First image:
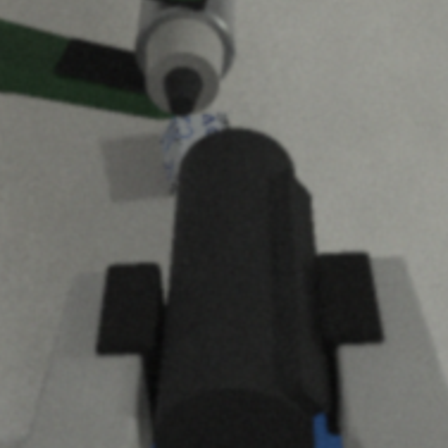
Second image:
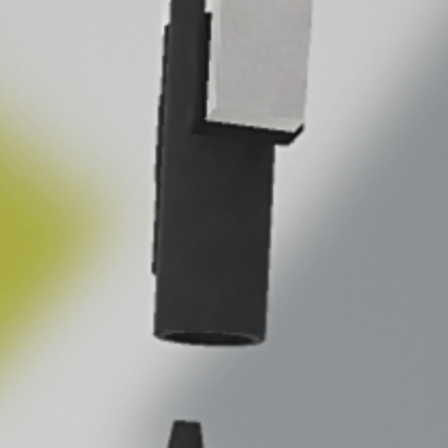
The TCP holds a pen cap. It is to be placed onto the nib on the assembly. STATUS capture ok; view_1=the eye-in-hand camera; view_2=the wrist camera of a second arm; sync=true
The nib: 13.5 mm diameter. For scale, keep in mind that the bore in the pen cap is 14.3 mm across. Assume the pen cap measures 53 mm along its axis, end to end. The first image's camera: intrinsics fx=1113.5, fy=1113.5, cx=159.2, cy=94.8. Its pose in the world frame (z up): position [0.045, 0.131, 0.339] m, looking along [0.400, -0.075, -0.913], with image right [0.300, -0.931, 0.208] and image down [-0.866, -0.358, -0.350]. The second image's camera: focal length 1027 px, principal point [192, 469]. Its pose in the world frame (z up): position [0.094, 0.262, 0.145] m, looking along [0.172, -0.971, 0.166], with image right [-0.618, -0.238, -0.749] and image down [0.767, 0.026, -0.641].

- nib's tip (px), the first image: [181, 106]
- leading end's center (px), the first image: [236, 176]
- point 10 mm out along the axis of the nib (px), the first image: [179, 140]
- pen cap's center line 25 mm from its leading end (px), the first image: [235, 282]
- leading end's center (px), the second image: [209, 339]
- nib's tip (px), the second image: [186, 421]
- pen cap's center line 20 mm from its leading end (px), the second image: [215, 213]
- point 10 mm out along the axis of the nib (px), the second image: [190, 354]
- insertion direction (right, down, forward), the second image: [-0.05, 1.00, -0.03]
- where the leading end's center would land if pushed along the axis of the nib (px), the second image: [204, 427]
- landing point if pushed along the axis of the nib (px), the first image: [235, 128]

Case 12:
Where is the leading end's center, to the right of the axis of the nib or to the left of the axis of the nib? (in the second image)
right

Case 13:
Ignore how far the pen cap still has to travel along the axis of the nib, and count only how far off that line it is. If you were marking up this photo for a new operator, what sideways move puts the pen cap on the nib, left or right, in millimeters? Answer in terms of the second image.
Left, 2.7 mm

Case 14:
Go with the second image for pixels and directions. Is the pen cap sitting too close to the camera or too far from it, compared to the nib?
Too far

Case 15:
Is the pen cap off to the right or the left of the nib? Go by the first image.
It's off to the right.

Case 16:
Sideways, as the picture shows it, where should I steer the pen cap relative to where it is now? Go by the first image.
Further left
